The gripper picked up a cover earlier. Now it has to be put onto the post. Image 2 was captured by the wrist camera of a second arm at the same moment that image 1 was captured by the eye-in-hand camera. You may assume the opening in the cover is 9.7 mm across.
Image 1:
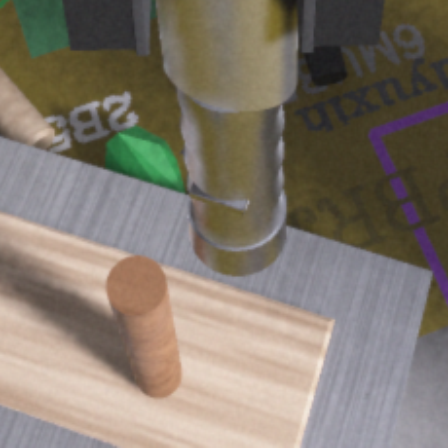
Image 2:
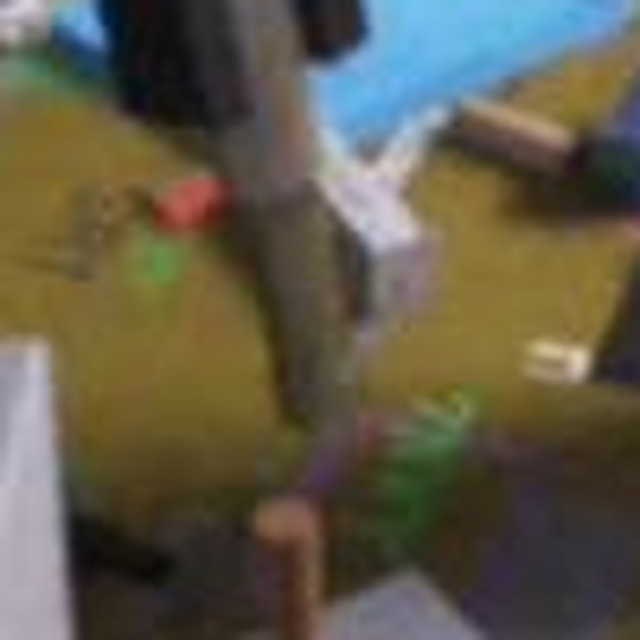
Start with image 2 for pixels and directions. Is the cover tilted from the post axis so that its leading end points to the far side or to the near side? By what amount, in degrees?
near side, 6°
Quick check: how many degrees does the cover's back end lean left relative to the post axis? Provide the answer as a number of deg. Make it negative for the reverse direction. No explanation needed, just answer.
8
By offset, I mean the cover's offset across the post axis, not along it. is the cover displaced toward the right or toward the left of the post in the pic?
toward the right
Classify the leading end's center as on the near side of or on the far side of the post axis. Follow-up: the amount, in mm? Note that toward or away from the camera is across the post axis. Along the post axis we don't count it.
far side, 15 mm
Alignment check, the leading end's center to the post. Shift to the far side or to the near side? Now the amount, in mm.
near side, 15 mm
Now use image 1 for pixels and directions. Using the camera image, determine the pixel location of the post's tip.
(136, 285)
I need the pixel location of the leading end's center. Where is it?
(237, 232)
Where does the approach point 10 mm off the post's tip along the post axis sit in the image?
(131, 265)
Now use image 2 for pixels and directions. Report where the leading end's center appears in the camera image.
(324, 409)
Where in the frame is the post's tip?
(284, 519)
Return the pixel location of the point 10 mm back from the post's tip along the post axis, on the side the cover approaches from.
(281, 470)
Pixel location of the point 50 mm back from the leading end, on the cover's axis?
(260, 123)
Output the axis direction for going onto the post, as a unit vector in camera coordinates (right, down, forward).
[0.06, 0.79, 0.61]
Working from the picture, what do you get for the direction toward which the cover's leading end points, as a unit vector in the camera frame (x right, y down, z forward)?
[0.20, 0.83, 0.52]
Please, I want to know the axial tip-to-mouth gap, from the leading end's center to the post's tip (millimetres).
9 mm
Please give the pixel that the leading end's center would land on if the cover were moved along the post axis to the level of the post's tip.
(326, 454)
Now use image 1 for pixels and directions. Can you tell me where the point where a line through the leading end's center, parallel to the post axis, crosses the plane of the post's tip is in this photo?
(237, 252)
